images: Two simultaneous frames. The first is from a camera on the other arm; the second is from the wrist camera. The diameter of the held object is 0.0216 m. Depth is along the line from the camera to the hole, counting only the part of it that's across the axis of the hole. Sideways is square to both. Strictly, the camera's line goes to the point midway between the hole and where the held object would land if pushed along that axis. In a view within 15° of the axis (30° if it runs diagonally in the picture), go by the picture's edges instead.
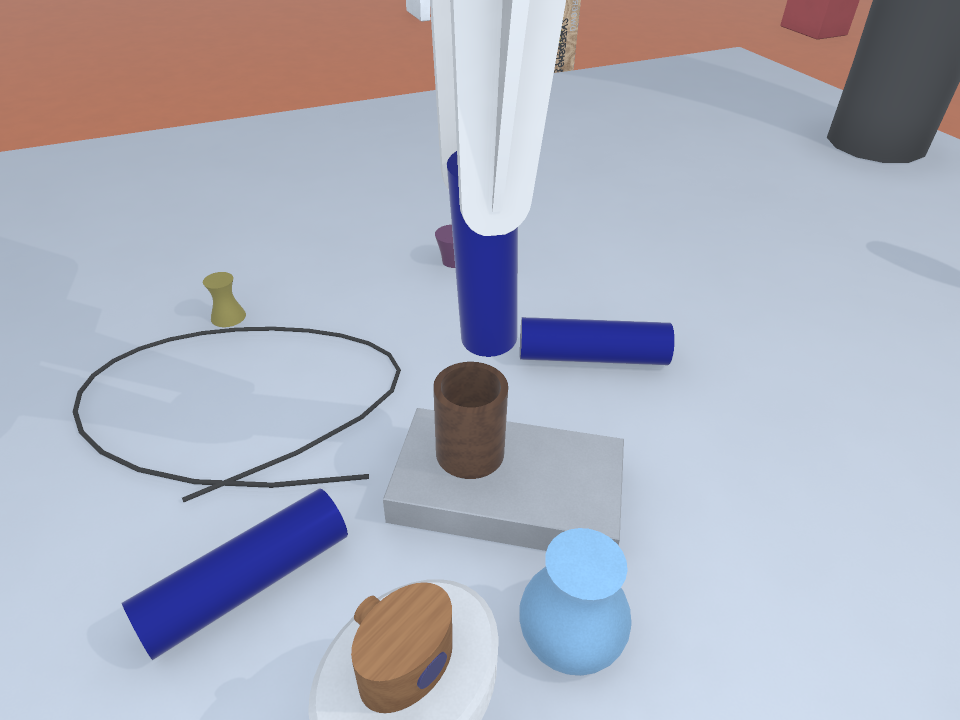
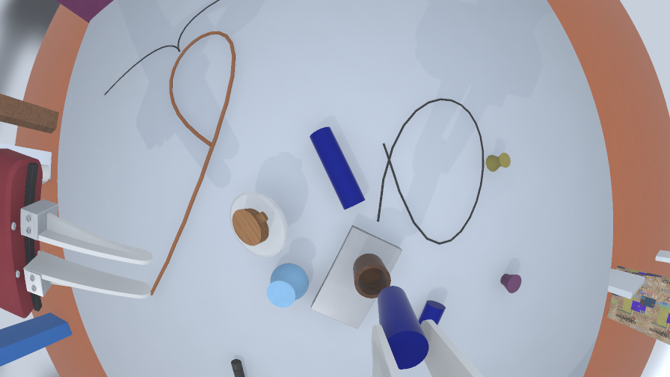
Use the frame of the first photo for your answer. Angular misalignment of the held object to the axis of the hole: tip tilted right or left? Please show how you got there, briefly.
Tip at (489, 336)
30 mm back along its center line: (486, 275)
If it were straight, that would be at (491, 270)
The difference has a component of 4.5 px left
At about 2.84 px/mm, that's 4.5 / 2.84 = 1.6 mm
Its rear end leans asin(1.6 / 30) = 3° that way, so its tip points right
So: right
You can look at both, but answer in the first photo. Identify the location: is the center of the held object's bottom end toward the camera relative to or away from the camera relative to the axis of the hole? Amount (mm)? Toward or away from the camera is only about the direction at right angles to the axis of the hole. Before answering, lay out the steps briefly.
The first photo: tip at (489, 336), hole at (470, 386)
The second photo: tip at (392, 299), hole at (372, 281)
Let g be the gap along the axis, d the offset away from the first photo's camera, and s the offset to the right in the first photo
s ≈ 6.5 mm
In the first photo it looks 19.2 mm out along the axis: 0.73 g + 0.68 d - 0.01 s = 19.2
In the second photo it looks 9.6 mm across the axis (right is positive): 0.83 d - 0.56 s = 9.6
Solving: g = 11.5 mm, d = 16.0 mm
So: away, 16.0 mm
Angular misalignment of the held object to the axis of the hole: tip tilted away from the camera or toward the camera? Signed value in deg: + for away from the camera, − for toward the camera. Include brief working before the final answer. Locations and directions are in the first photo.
If it were straight, the held object would be seen about 51° from end-on
It's seen about 45° from end-on
Its rear end leans 51 - 45 = 6° toward the camera, so its tip points away from the camera
So: 6
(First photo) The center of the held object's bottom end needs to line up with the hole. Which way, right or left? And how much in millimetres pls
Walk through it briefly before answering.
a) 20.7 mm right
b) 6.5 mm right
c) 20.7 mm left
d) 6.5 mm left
Tip at (489, 336), hole at (470, 386)
Gap along the axis ≈ 11.5 mm
Pushed straight in, it lands at (488, 358)
Its miss has a component of 16.9 px right
Scale that way ≈ 2.6 px/mm
Offset = 16.9 / 2.6 = 6.5 mm
So: d
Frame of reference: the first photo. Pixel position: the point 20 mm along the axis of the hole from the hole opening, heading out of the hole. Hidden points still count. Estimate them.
(471, 345)
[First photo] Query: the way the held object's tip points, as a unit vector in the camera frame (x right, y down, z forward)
[0.04, 0.68, 0.74]
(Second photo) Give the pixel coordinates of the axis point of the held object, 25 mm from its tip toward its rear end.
(395, 312)
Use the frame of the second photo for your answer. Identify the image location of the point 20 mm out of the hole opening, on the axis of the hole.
(375, 291)
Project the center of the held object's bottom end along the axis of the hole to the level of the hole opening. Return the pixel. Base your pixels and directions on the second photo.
(389, 293)
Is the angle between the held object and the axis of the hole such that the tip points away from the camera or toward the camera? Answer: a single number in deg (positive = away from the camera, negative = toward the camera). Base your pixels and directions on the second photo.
6
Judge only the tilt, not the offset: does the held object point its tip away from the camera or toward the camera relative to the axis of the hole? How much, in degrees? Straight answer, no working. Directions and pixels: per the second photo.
away, 6°
